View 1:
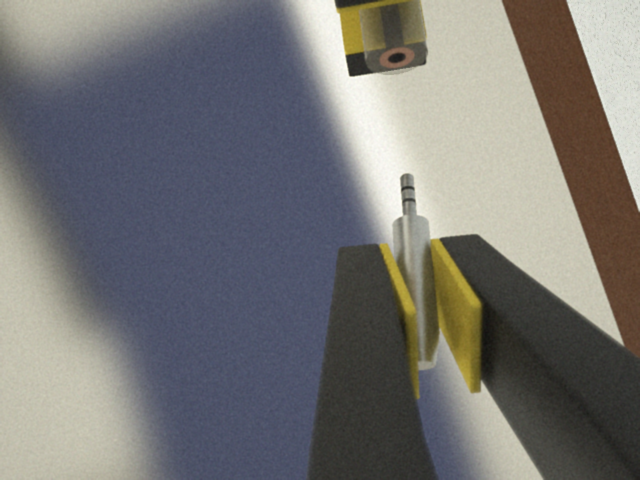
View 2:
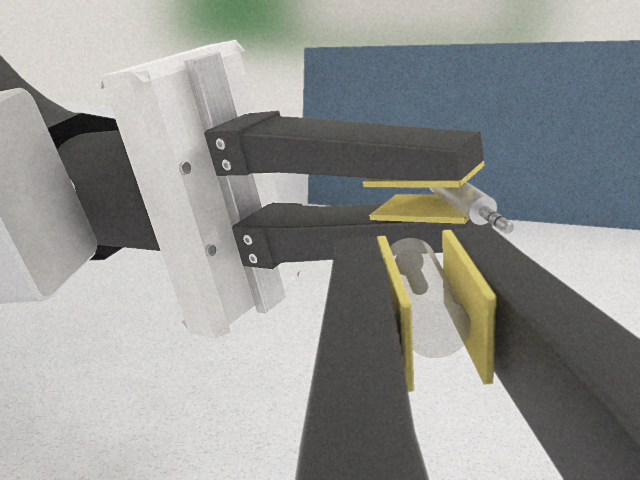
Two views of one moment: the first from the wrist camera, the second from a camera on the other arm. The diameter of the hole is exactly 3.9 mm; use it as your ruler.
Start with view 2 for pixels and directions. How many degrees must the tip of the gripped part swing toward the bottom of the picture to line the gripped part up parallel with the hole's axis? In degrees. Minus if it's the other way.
-2.6
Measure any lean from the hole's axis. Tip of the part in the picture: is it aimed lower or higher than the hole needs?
lower
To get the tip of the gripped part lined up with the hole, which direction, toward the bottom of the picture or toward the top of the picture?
down
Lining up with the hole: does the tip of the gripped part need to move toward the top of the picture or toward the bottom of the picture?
down
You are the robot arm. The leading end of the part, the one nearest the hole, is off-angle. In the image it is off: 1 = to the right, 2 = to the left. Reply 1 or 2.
1
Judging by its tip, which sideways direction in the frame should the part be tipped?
Left
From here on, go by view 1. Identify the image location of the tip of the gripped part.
(406, 175)
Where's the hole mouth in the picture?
(396, 57)
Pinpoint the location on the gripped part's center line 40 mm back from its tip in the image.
(418, 326)
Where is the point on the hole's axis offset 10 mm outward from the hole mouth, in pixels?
(403, 99)
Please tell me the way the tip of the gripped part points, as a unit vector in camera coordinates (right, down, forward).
[0.00, -0.87, 0.49]
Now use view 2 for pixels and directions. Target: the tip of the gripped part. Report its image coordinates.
(509, 229)
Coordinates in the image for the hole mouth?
(409, 262)
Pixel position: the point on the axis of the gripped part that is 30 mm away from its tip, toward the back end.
(457, 192)
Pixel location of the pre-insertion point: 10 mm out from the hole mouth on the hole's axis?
(402, 247)
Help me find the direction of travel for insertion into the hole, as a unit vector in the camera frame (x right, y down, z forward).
[0.04, 0.36, -0.93]
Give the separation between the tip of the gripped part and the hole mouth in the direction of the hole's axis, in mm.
15 mm
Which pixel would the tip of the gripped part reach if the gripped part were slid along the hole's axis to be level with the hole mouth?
(528, 249)
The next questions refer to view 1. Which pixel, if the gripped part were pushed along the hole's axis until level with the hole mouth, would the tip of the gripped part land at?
(398, 122)
